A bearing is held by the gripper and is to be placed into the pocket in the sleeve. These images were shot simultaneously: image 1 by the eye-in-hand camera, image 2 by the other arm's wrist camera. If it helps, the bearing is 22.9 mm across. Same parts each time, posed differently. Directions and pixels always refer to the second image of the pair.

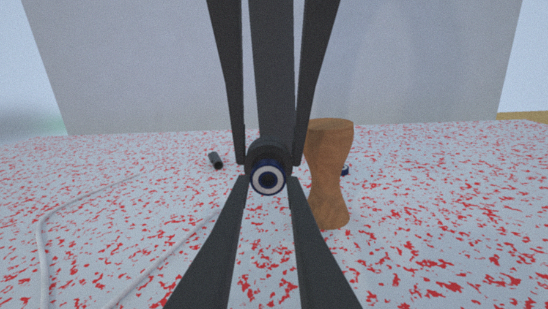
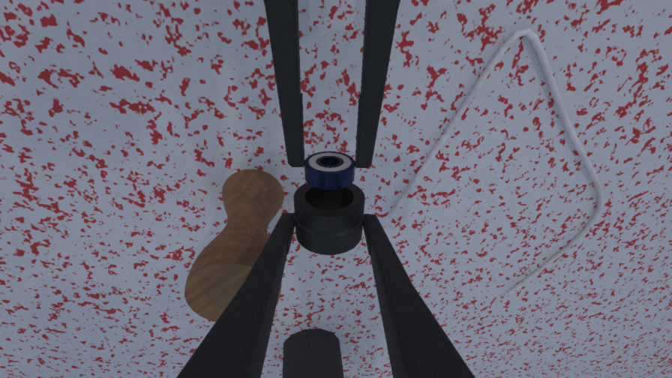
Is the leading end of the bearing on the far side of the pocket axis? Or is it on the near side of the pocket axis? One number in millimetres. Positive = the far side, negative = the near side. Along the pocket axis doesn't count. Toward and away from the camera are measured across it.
0.0
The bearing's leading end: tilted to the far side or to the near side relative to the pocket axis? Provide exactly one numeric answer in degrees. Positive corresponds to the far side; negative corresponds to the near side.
0.0
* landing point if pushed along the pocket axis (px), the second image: [329, 195]
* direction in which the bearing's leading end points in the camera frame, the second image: [-0.02, 0.86, 0.52]

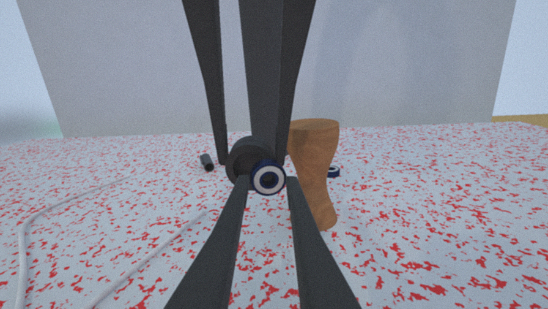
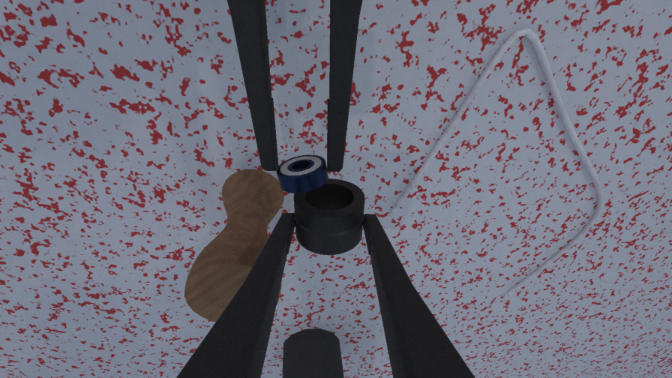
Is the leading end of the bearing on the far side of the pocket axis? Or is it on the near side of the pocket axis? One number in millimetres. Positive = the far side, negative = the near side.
1.3
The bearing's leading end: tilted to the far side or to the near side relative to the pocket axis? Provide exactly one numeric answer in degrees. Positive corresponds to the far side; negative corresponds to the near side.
-1.3
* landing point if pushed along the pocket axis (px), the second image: [304, 194]
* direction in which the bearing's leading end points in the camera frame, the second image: [0.15, 0.85, 0.50]

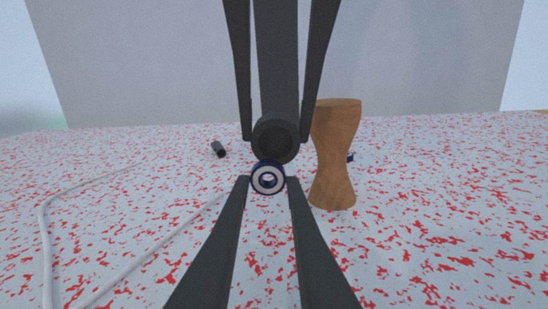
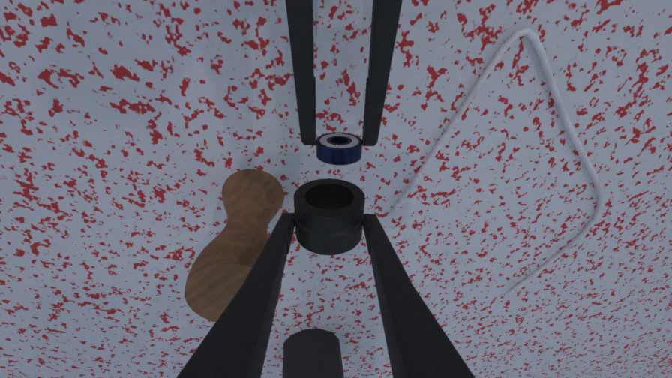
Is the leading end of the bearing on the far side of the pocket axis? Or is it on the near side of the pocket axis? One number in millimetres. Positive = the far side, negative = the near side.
17.5
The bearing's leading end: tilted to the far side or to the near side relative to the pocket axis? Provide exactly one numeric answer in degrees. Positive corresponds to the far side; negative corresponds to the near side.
0.0
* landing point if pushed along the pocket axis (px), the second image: [338, 178]
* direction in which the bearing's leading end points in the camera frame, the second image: [-0.02, 0.86, 0.52]

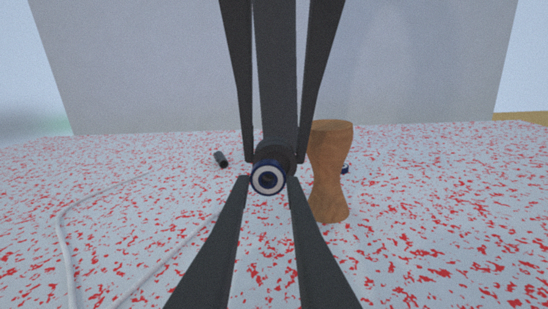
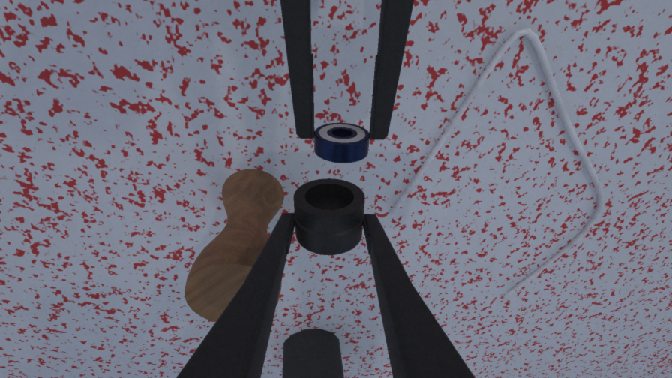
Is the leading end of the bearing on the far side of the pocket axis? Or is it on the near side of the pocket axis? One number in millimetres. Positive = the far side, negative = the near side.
-4.3
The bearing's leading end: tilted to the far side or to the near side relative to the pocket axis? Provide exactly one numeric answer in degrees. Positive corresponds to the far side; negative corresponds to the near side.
2.3
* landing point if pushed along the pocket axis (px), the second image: [339, 201]
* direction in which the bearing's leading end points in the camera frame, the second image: [-0.04, 0.84, 0.55]

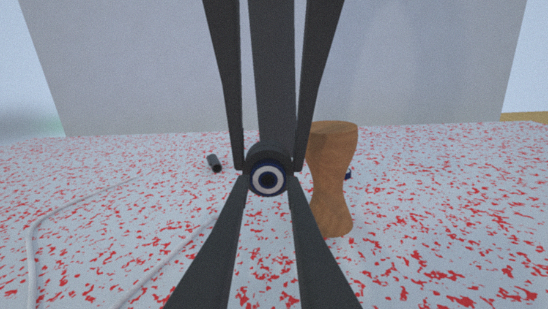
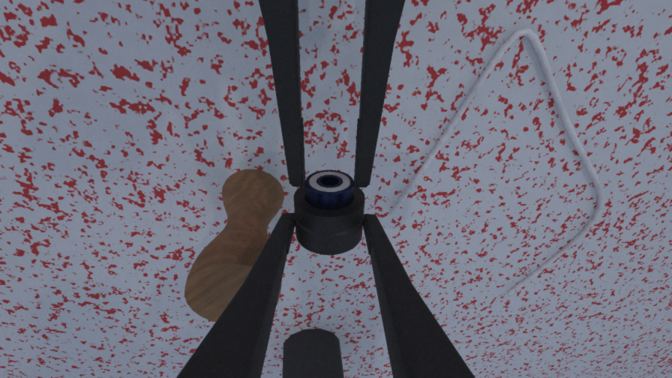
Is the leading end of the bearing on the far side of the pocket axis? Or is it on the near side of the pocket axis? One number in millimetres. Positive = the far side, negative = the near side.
0.1
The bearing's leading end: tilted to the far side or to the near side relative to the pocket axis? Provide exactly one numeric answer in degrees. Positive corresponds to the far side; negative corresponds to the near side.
0.2
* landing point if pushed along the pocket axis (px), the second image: [329, 195]
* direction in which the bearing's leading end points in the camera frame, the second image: [-0.02, 0.86, 0.52]

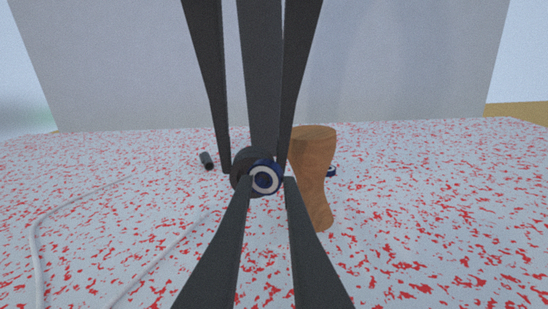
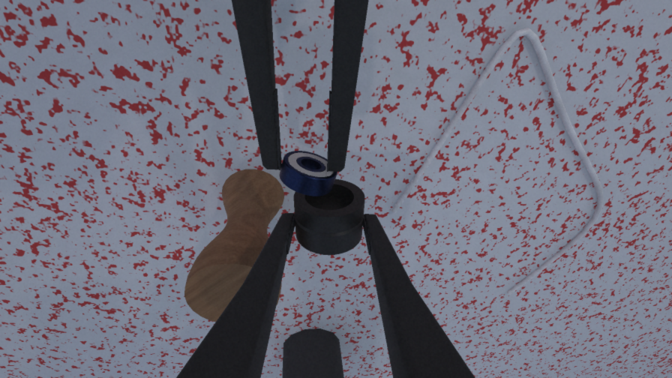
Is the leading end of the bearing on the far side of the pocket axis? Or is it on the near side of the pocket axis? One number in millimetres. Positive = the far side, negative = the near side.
-10.8
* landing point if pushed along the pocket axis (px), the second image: [307, 209]
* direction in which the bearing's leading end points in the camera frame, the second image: [-0.31, 0.82, 0.49]
